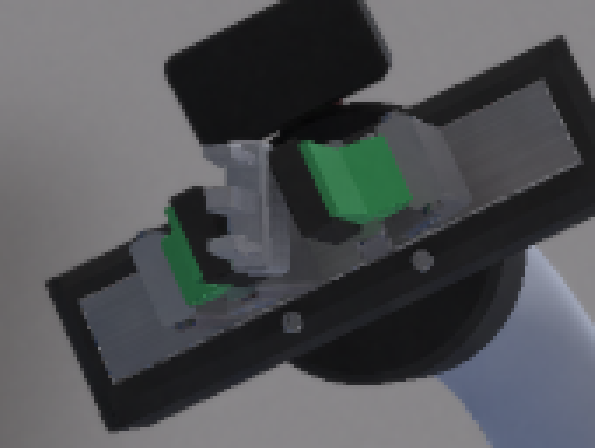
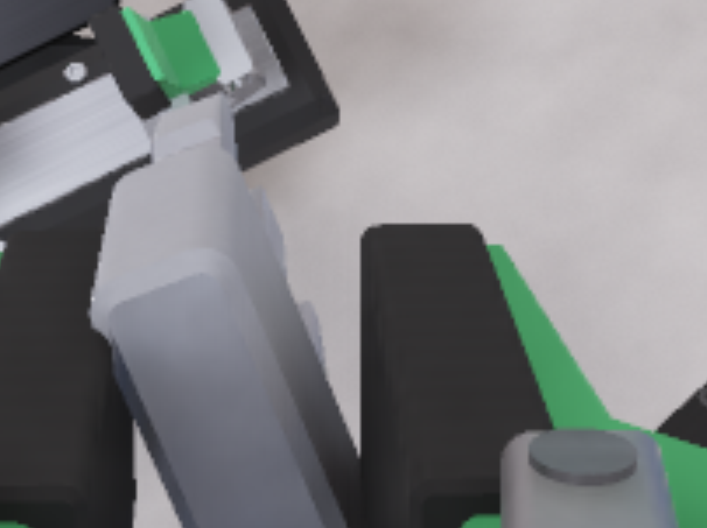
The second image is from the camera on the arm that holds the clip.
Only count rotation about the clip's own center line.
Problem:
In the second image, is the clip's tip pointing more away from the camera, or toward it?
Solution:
away
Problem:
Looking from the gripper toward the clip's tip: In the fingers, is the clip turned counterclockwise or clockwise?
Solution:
counterclockwise
